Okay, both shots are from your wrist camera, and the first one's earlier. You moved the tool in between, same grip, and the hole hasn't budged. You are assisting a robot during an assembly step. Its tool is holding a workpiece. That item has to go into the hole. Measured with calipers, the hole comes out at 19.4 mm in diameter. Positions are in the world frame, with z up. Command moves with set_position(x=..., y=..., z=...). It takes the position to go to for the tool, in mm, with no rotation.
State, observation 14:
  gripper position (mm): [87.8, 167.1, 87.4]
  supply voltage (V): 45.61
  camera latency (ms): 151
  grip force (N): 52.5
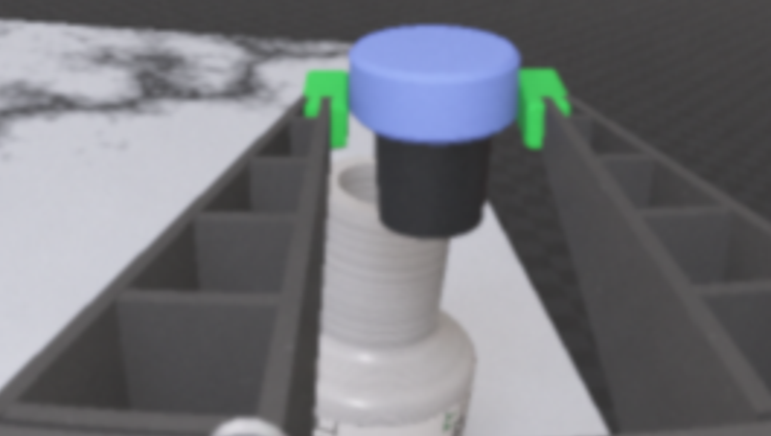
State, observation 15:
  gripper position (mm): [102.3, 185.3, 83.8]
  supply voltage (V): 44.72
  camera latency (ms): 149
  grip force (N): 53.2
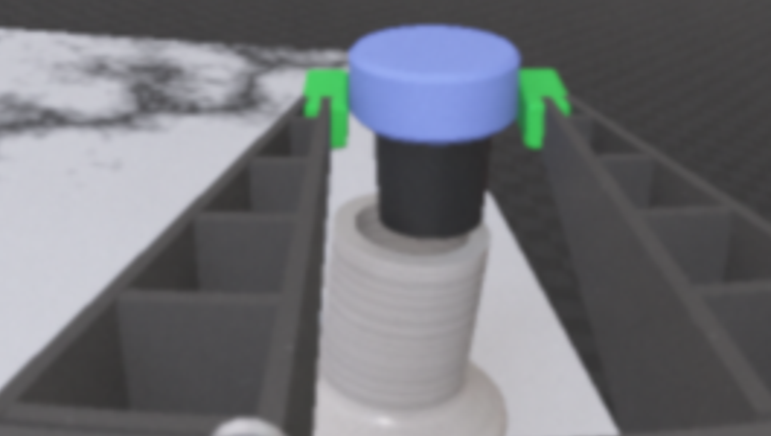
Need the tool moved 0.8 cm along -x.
set_position(x=94.3, y=185.3, z=83.8)
